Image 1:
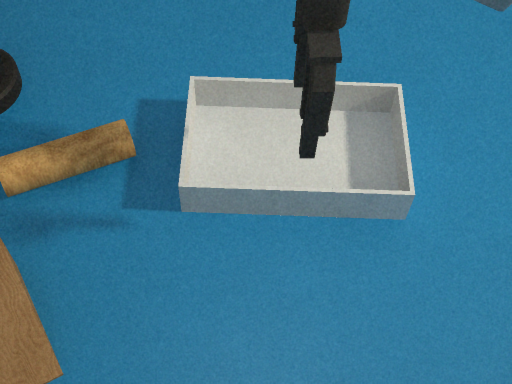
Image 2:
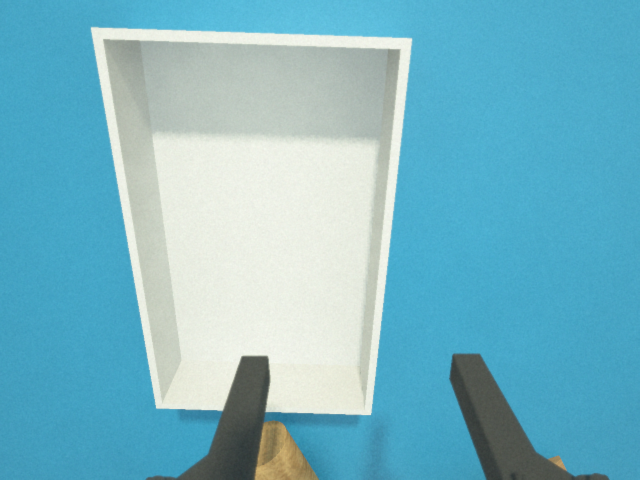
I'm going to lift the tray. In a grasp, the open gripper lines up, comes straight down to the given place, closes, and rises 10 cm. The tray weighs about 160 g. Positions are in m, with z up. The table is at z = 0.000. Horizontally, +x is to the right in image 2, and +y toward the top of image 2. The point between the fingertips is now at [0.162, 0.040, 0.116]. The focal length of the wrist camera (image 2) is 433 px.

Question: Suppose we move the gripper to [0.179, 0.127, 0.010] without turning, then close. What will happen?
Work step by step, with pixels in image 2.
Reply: Open fingertips: [322, 73] and [450, 70]
Their height above the table: 0.010 m
Way in: clear.
The fingers overlap it by 0.031 m from their tips.
Width at the pads: 0.003 m
Once gripped, the pads press on it head-on.
Weight: about 160 g
Center of mass: [265, 236], 0.106 m horizontally from the middle of where it's gripped
The pads can hold that.
Answer: It's held firmly, and lifts cleanly.
